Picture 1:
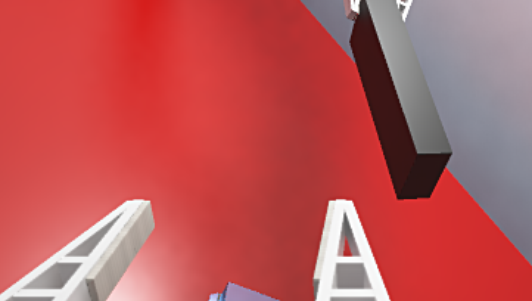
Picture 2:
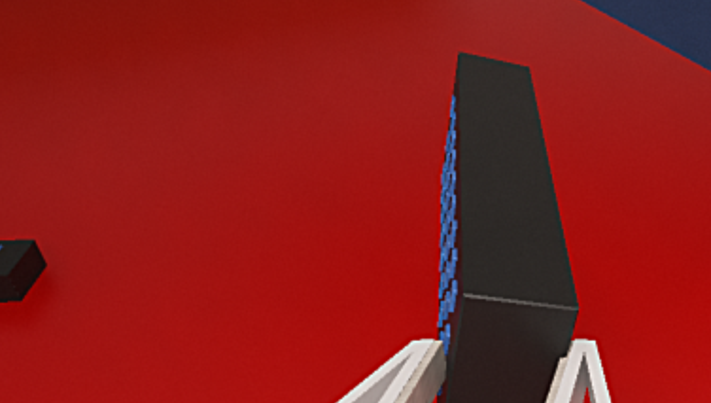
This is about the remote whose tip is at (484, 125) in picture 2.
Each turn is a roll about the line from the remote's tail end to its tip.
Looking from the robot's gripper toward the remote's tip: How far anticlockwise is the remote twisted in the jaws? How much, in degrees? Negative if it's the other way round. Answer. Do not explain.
-17.2
